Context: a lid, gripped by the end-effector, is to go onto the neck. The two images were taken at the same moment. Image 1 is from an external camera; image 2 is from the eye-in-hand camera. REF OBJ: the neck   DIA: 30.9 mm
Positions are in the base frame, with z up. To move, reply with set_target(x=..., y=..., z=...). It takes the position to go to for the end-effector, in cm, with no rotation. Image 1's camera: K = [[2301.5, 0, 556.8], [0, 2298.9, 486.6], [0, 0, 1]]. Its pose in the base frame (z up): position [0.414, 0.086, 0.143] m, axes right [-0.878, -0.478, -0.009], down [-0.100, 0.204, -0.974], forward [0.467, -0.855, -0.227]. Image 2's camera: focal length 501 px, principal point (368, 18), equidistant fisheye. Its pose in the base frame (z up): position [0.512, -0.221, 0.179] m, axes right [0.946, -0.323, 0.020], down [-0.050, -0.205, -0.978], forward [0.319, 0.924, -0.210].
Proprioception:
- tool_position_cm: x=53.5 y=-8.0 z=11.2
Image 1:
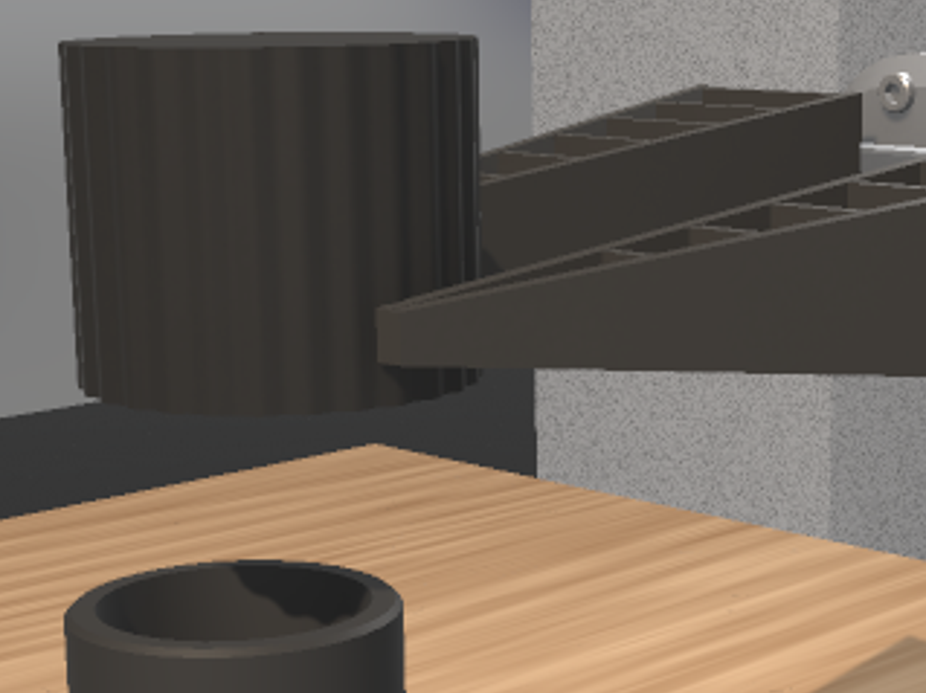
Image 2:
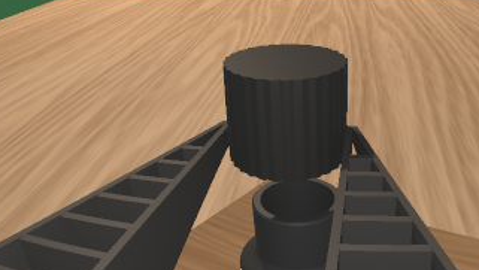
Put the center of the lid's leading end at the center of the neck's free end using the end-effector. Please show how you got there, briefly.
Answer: Now at x=53.5 y=-8.0 z=11.2
Move by x=0.3 y=0.5 z=-2.0
x: 53.5 + 0.3 = 53.8
y: -8.0 + 0.5 = -7.5
z: 11.2 - 2.0 = 9.2
Answer: set_target(x=53.8, y=-7.5, z=9.2)
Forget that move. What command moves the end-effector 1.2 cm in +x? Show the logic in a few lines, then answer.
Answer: Now at x=53.5 y=-8.0 z=11.2
Move by x=1.2 y=0.0 z=0.0
x: 53.5 + 1.2 = 54.7
y: -8.0 + 0.0 = -8.0
z: 11.2 + 0.0 = 11.2
Answer: set_target(x=54.7, y=-8.0, z=11.2)
